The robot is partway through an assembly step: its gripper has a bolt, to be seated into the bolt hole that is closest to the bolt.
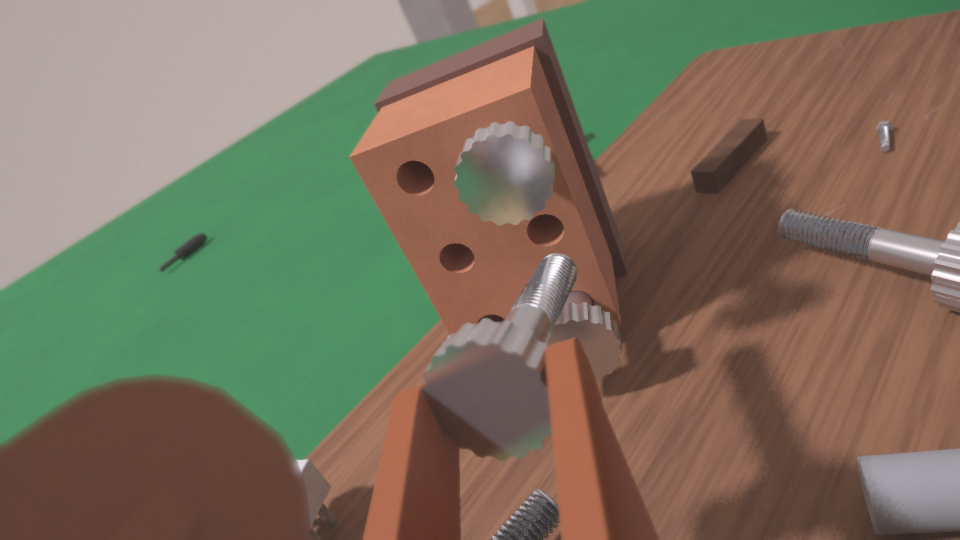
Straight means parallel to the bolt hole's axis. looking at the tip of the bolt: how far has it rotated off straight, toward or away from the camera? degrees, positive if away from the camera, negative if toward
+10°
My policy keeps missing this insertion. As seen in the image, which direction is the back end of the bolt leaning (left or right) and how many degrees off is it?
Left, 13 degrees
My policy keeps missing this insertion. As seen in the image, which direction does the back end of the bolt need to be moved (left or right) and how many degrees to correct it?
Right, 13 degrees
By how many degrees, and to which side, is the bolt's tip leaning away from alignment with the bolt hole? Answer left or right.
13 degrees, right
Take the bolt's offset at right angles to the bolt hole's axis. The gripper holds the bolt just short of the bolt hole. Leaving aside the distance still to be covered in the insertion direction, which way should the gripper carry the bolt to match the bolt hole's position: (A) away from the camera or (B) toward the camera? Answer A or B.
A
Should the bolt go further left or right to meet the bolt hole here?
left
